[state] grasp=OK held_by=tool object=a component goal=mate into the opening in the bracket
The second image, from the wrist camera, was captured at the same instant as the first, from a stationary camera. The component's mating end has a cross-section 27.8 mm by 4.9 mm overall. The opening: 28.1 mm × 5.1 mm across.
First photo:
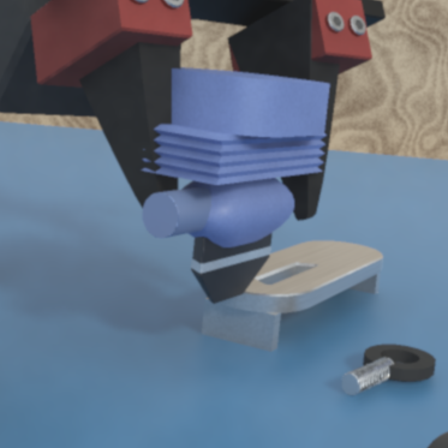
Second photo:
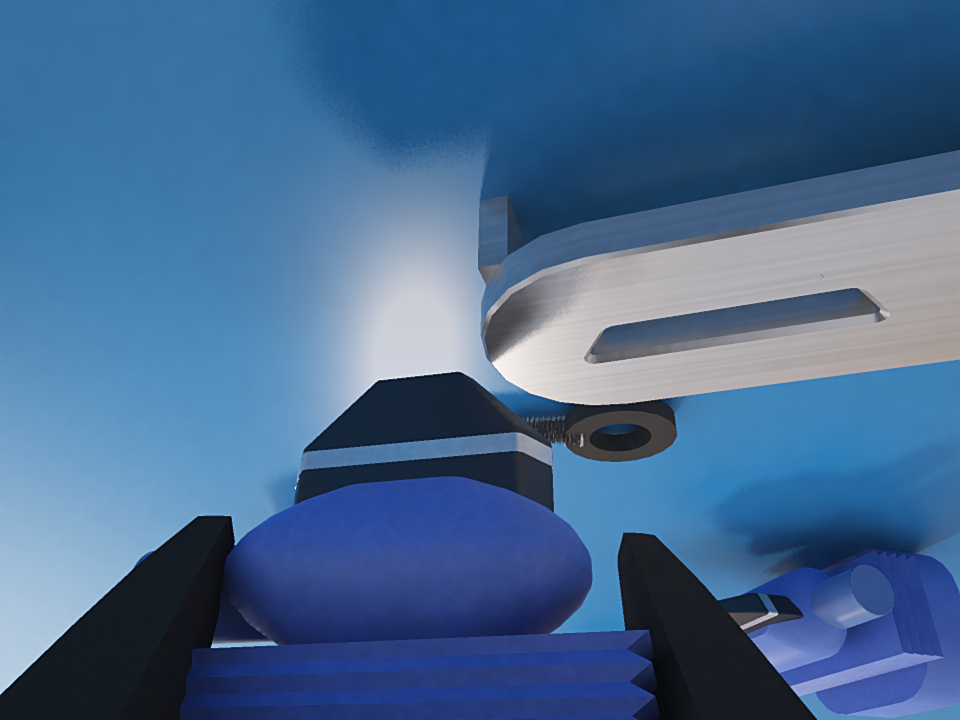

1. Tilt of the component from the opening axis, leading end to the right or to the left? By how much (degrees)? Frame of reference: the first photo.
0°
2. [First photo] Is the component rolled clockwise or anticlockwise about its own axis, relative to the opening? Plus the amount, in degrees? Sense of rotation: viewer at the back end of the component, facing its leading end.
Clockwise, 4°
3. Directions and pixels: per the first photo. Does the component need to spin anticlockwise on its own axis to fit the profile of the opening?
Yes
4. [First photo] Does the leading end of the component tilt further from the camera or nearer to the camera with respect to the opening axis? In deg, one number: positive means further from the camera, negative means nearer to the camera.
0
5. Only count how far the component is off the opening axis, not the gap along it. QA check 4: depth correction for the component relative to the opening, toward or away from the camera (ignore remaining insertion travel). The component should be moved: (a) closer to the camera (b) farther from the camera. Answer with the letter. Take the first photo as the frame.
b
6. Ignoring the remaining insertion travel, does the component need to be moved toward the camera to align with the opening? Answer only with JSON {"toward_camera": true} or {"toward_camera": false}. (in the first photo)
{"toward_camera": false}
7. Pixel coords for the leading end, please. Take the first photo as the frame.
(225,298)
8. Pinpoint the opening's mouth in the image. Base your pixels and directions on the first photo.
(286,272)
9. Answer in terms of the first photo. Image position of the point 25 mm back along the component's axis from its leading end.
(236,191)
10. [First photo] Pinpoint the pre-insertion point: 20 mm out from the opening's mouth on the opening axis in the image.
(294,198)
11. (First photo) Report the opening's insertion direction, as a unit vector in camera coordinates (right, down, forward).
[-0.11, 0.99, 0.05]
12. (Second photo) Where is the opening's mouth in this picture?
(729,326)
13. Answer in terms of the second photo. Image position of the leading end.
(420,380)
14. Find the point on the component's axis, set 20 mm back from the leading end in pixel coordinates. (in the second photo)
(408,559)
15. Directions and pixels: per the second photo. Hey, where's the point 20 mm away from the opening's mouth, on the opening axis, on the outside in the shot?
(766,521)
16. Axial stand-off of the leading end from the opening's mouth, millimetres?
0 mm
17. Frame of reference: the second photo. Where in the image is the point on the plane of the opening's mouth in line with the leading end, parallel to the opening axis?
(420,379)
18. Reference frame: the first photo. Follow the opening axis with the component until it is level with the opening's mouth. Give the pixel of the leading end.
(225,298)
